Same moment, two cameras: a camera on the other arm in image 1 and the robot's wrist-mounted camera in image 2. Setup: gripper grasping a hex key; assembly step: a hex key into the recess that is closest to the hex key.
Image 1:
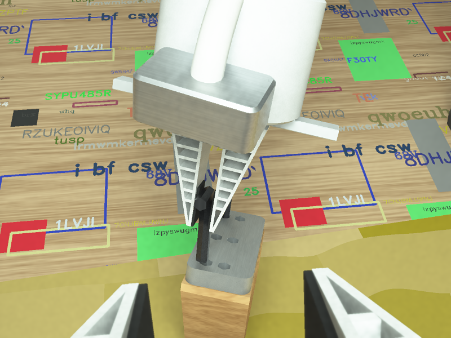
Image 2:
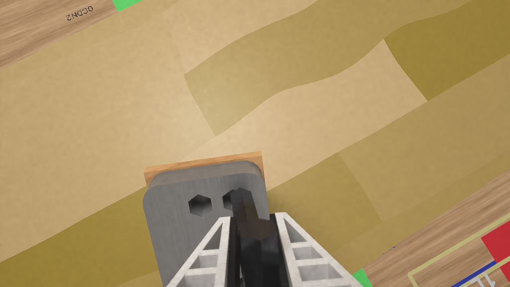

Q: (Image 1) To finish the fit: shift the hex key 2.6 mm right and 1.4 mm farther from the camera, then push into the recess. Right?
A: Not yet. Swing the hex key's rear end 2.8 degrees right, pivoting on its tip. Roll it 3.0 degrees counterclockwise, as seen from its rear end. Then make that move, and slide it straight in.
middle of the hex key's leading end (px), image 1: (202, 260)
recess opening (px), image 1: (206, 262)
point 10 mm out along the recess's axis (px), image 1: (208, 247)
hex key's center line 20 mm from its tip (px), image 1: (204, 230)
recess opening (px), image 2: (234, 200)
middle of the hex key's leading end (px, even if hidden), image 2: (240, 197)
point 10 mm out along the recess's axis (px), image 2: (235, 216)
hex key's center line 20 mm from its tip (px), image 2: (248, 231)
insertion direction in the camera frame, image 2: [-0.09, -0.30, 0.95]
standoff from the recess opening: 1.9 mm
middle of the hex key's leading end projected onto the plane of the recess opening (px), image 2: (240, 194)
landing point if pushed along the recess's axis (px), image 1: (201, 263)
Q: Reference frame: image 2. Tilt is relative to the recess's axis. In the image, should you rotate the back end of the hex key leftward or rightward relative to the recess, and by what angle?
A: Leftward, 2.8°
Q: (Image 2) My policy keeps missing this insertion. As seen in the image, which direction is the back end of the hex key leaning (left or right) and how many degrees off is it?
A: Right, 2.8 degrees
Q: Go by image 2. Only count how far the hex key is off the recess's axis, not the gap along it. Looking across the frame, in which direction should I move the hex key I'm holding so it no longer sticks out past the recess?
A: To the left.
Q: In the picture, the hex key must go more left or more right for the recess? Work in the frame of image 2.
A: More left
